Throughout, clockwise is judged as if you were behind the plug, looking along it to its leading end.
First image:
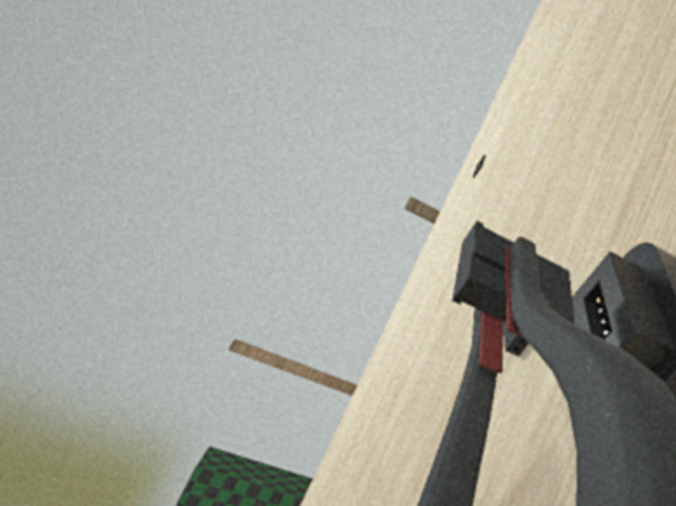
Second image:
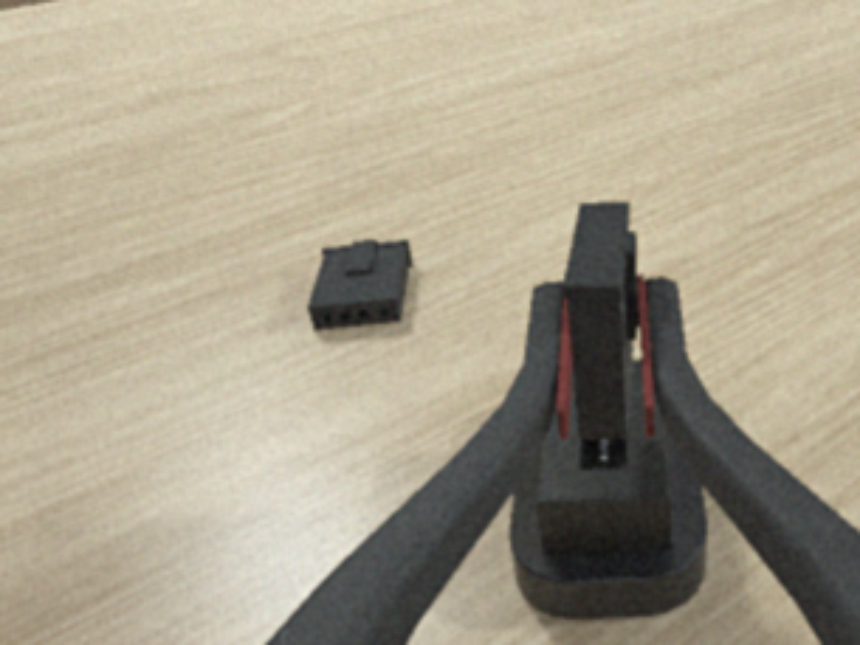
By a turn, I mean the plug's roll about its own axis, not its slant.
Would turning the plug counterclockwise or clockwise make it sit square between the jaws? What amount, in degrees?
4° counterclockwise
